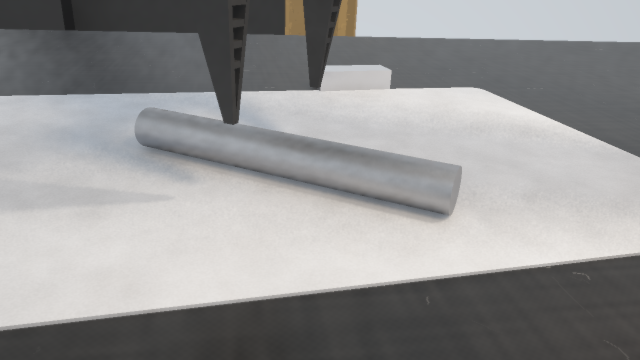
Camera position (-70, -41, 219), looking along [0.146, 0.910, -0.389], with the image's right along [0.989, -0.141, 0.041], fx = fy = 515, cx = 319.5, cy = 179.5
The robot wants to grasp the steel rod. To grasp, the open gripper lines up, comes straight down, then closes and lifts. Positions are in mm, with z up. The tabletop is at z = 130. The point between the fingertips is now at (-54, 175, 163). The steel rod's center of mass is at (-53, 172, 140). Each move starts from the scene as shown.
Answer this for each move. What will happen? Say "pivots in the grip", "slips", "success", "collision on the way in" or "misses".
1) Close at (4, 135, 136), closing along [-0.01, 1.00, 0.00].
pivots in the grip
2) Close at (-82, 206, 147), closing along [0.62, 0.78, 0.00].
slips
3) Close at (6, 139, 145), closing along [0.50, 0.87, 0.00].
slips
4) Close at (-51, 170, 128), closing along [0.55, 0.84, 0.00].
collision on the way in
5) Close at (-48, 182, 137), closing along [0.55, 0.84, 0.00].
success
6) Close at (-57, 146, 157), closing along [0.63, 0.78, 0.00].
misses
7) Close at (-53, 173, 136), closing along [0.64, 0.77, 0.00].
success
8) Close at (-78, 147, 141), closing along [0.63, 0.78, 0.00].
collision on the way in
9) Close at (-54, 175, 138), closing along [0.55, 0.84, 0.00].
success
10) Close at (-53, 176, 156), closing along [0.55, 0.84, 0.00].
misses
